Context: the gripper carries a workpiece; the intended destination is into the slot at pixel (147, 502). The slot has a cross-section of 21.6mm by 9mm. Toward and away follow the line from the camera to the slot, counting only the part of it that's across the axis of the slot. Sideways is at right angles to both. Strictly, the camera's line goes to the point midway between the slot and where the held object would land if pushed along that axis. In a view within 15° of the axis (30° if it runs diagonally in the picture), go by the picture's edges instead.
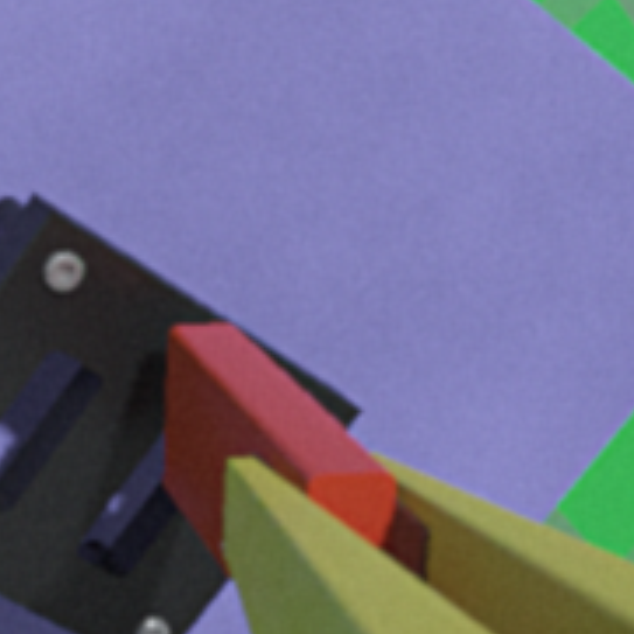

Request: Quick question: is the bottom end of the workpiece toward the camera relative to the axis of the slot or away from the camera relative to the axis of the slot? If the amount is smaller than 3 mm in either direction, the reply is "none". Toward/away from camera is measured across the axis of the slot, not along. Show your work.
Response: Tip at (199, 408), slot at (147, 502)
Gap along the axis ≈ 8.2 mm
Pushed straight in, it lands at (173, 382)
Its miss has a component of 73.4 px toward the camera
Scale that way ≈ 6.58 px/mm
Offset = 73.4 / 6.58 = 11.2 mm
Answer: Toward
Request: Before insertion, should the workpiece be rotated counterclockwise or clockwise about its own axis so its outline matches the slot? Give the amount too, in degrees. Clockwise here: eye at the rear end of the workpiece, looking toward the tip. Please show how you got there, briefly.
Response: Across its tip, its midline runs from (165, 409) to (233, 406)
Matched to the slot, that would run from (172, 390) to (226, 425)
So it's rolled about 35° counterclockwise
Answer: Clockwise, 35 degrees
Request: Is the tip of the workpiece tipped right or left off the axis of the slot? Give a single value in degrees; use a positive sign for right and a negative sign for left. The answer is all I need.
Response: 2
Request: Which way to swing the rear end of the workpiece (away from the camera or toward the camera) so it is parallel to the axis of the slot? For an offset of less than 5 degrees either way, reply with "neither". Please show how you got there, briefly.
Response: If it were straight, the workpiece would be seen about 34° from end-on
It's seen about 24° from end-on
Its rear end leans 34 - 24 = 10° toward the camera, so its tip points away from the camera
Answer: Away
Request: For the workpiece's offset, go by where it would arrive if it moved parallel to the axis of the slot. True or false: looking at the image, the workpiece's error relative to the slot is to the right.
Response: True
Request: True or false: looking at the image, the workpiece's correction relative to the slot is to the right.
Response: False
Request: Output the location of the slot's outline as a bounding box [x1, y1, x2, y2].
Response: [72, 420, 223, 581]
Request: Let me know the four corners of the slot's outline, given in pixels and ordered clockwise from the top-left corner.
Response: (173, 420), (223, 451), (123, 581), (72, 553)
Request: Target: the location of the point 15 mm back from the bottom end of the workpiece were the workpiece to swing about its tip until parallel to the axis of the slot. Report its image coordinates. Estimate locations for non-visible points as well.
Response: (252, 460)
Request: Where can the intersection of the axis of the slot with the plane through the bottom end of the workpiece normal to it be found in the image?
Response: (172, 531)
